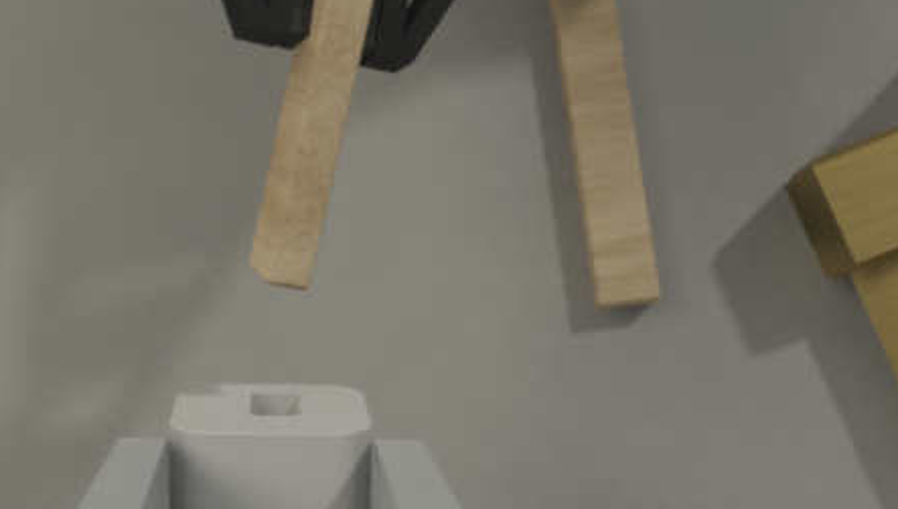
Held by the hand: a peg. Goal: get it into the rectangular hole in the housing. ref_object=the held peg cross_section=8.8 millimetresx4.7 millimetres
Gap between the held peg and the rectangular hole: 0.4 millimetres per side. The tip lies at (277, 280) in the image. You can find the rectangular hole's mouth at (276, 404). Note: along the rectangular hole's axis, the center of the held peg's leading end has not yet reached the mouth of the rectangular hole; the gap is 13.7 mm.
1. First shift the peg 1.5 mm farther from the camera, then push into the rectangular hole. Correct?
No. Tilt the peg's back end 12° left, pivoting on its tip. Turn it 13° clockwise, as seen from its back end. Then make that move, and guide it straight in.
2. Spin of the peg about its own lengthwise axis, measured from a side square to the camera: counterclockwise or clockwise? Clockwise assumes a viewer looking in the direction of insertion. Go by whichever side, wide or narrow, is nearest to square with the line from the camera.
counterclockwise
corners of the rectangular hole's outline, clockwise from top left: (251, 393), (300, 393), (302, 415), (250, 415)
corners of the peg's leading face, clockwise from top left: (252, 269), (285, 275), (304, 290), (268, 284)
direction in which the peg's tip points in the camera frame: [-0.20, 0.96, 0.21]
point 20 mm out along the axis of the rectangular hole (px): (277, 218)
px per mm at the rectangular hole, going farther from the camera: 2.3
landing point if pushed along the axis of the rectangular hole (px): (276, 407)
